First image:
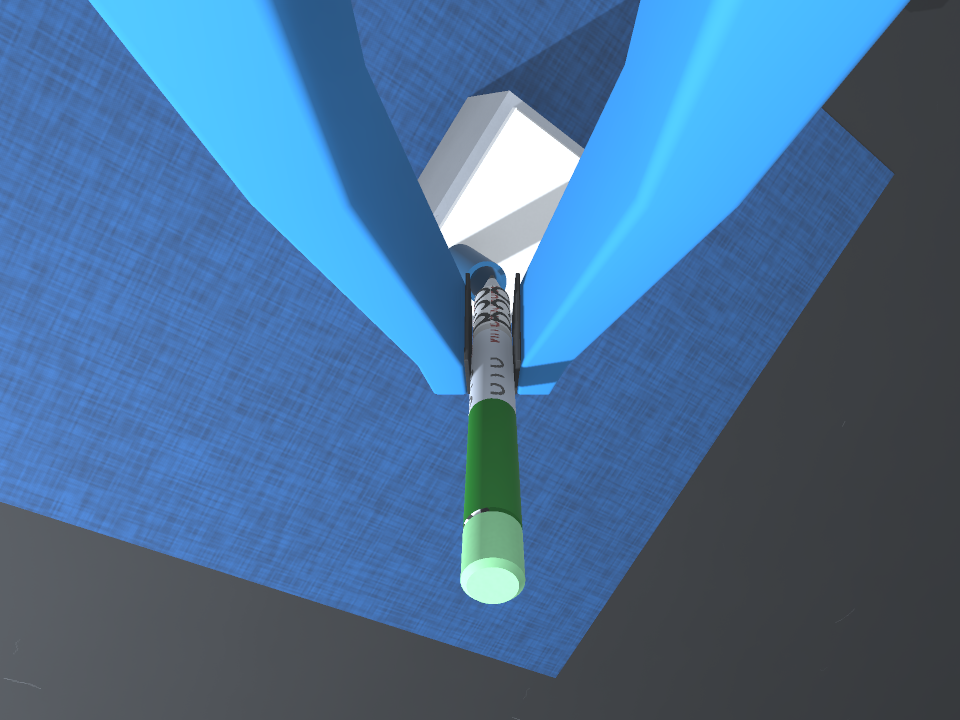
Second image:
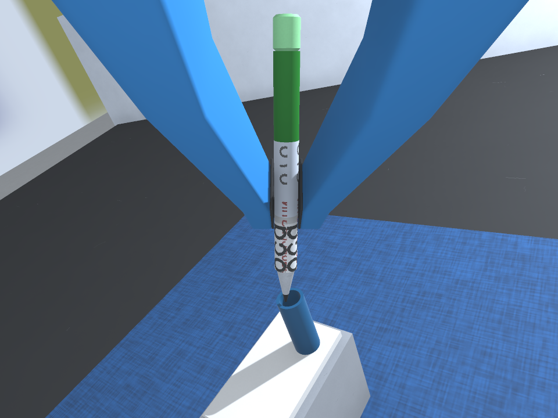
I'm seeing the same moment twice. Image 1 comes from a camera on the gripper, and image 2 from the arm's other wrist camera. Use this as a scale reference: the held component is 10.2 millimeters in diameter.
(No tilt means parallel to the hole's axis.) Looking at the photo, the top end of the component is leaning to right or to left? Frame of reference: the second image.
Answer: right

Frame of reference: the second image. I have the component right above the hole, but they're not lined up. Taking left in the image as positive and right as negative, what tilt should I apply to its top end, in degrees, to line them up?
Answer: 18°

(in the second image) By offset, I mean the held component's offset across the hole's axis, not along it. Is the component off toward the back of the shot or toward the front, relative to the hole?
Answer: Toward the front

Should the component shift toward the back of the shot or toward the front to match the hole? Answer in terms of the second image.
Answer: Toward the back

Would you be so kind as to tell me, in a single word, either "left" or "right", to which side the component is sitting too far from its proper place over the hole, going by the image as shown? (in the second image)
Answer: left

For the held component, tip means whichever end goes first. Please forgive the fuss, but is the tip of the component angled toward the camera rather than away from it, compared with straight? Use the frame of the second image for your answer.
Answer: Yes

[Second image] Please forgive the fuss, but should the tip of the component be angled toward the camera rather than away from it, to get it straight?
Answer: No
